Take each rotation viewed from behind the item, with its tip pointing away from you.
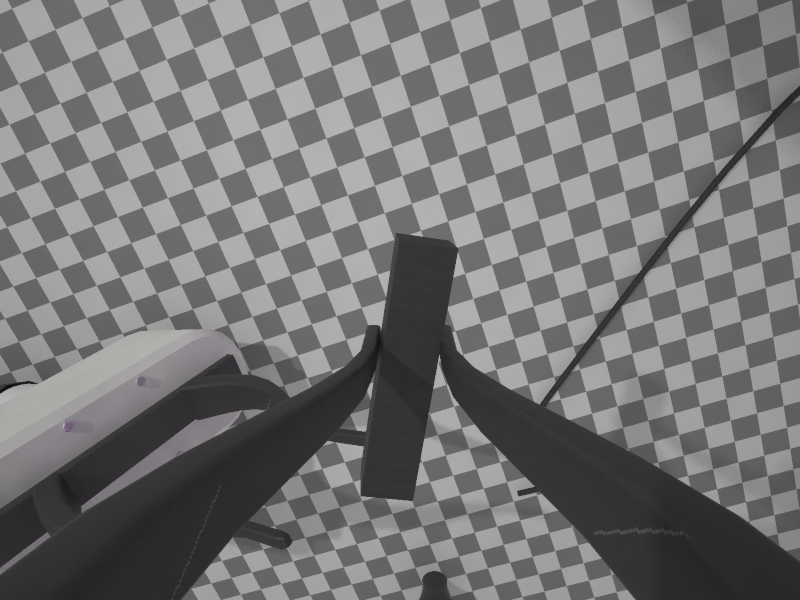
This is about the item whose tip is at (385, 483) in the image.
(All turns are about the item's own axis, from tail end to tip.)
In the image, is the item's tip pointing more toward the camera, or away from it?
away

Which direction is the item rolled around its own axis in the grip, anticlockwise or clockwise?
anticlockwise
